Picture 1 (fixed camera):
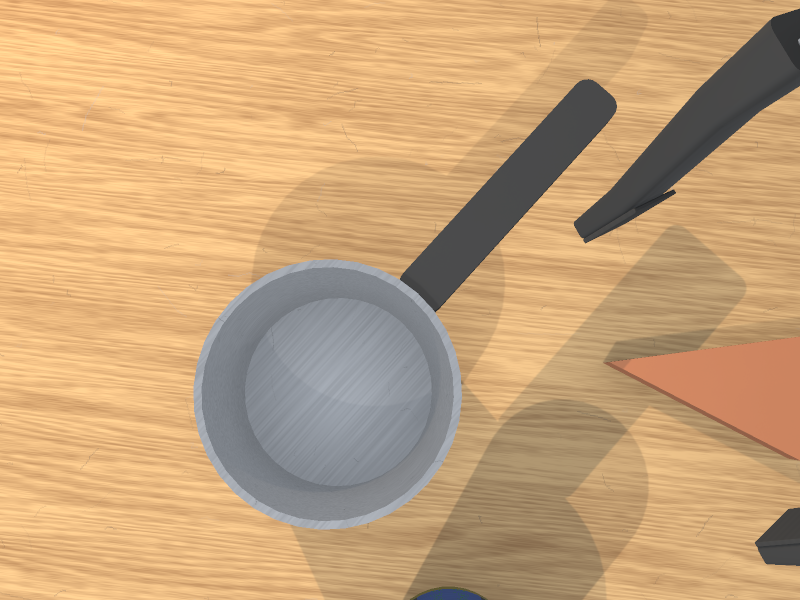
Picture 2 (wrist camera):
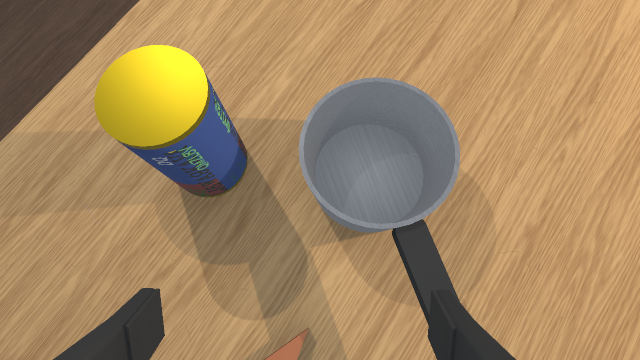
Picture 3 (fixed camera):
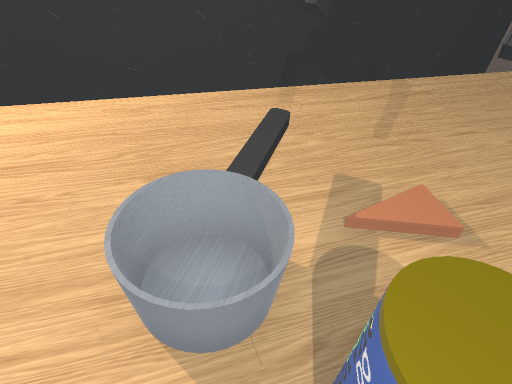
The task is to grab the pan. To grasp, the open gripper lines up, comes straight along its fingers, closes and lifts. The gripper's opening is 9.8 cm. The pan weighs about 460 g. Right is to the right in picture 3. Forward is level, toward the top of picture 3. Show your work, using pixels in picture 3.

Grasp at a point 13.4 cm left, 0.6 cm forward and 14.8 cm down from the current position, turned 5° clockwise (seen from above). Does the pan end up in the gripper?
Open fingertips: (145, 181) and (217, 240)
Their height above the table: 2.4 cm
Way in: a finger hits the pan at (254, 181).
Answer: No
